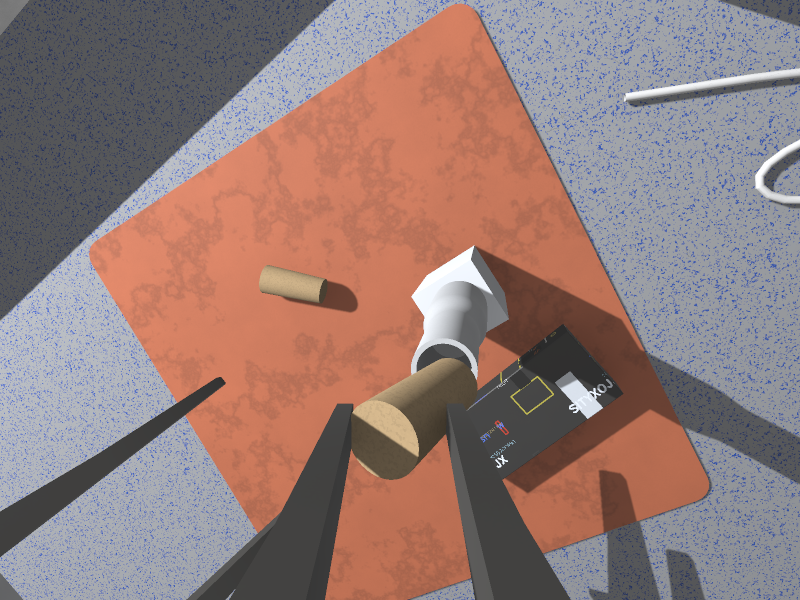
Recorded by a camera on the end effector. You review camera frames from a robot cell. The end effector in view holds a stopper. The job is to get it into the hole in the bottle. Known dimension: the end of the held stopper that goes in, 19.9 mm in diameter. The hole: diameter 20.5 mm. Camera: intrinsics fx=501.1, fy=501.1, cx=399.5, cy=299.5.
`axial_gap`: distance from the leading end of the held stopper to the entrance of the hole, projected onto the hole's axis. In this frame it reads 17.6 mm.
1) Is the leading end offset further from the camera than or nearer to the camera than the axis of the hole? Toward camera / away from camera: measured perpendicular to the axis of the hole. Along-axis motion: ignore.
nearer

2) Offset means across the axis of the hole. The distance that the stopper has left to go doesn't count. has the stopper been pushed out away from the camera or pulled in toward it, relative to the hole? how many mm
pulled in toward the camera, 2.3 mm

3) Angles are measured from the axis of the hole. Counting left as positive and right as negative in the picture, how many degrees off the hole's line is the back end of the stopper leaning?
19°

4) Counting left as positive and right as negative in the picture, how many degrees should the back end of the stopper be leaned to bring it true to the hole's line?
-19°

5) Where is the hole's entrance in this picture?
(443, 370)

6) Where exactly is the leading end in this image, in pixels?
(451, 384)

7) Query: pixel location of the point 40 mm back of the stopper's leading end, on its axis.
(391, 432)

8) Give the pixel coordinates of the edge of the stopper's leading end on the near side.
(456, 359)

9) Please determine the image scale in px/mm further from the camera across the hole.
2.6

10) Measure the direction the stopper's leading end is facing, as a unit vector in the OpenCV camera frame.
[0.48, -0.17, 0.86]

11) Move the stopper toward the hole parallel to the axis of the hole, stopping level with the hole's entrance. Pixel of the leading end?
(454, 366)

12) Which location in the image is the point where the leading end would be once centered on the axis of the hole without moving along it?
(439, 388)
